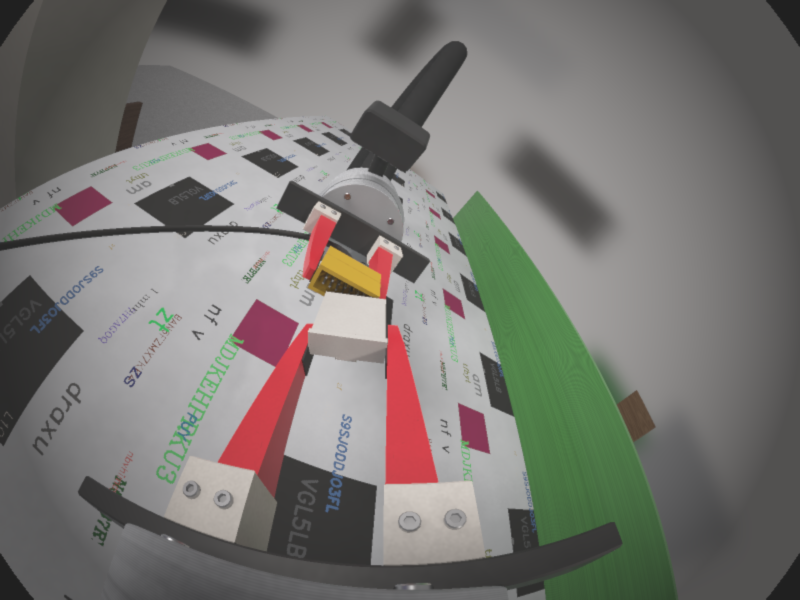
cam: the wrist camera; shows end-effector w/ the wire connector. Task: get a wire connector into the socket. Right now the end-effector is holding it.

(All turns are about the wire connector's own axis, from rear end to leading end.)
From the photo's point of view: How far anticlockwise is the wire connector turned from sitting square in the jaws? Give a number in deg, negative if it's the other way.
-8
